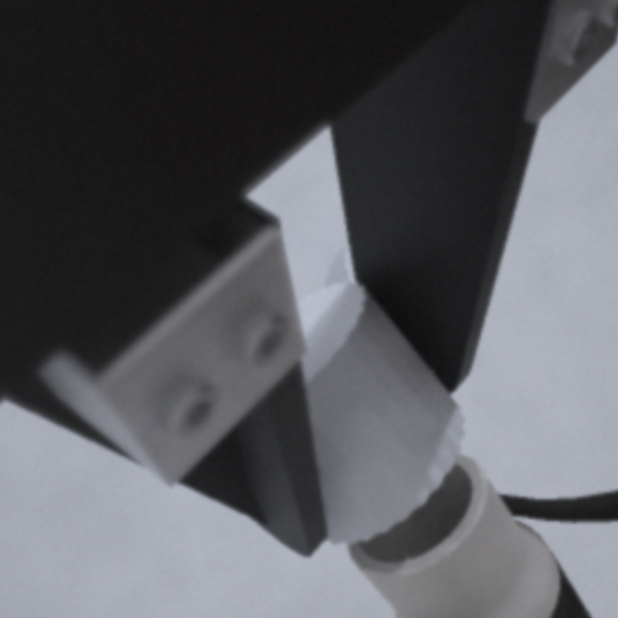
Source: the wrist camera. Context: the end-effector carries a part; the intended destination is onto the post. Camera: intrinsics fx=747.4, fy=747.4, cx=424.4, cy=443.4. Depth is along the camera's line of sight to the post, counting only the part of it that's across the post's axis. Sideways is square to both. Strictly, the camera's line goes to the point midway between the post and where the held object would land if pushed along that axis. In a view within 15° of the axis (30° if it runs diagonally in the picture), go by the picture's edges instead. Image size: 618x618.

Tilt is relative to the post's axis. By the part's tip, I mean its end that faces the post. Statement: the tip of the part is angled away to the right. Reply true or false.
true

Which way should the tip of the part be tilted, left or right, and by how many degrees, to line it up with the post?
Left, 6 degrees

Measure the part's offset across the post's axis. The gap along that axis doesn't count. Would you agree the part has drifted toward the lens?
No

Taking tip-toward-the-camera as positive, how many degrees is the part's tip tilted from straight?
5 degrees
